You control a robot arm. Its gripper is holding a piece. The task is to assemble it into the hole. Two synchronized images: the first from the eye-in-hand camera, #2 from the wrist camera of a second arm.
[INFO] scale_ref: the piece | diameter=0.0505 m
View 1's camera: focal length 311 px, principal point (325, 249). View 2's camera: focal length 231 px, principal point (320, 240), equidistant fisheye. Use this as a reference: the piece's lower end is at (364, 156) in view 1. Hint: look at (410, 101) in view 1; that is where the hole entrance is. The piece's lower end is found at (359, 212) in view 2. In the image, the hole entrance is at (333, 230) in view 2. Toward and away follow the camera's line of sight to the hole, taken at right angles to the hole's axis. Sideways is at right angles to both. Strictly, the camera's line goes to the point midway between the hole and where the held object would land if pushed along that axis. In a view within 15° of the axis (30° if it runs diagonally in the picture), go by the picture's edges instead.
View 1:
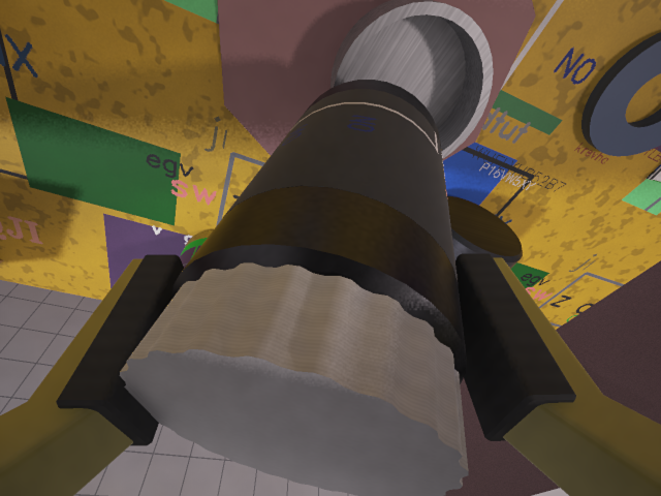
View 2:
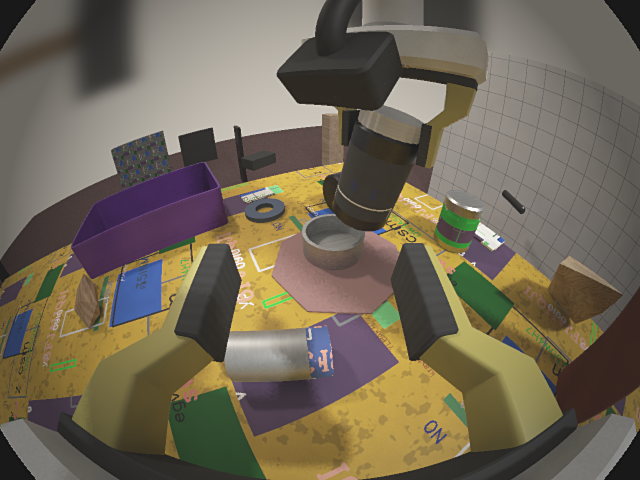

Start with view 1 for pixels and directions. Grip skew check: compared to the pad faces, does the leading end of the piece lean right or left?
right
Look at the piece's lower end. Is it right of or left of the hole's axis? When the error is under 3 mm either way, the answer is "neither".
left
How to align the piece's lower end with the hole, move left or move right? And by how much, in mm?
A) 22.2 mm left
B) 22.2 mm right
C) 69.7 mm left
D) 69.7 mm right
B
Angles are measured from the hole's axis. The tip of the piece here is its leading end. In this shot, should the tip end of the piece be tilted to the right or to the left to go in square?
It should be tilted to the left.
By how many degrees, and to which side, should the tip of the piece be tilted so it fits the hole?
12° to the left
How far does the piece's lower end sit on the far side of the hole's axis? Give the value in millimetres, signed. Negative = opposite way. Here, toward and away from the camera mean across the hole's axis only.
1.2
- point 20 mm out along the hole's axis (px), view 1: (423, 120)
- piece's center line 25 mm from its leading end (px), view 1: (354, 193)
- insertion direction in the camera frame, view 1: [-0.02, -0.67, 0.75]
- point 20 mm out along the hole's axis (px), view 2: (334, 212)
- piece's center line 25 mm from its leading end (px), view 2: (368, 190)
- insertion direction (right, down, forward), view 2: [0.00, 0.79, 0.61]
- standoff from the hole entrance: 20.9 mm
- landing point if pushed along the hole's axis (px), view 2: (357, 232)
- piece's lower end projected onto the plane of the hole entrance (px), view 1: (359, 133)
